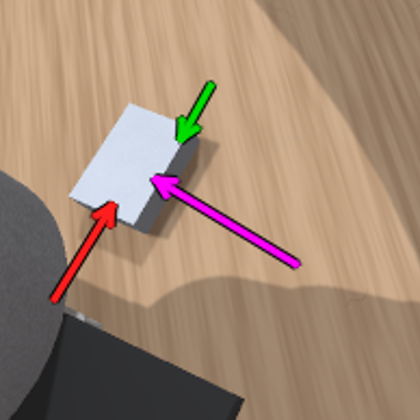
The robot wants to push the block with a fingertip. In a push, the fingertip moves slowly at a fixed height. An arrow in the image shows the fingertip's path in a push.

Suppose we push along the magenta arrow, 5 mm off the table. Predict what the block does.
It slides along with almost no turn.
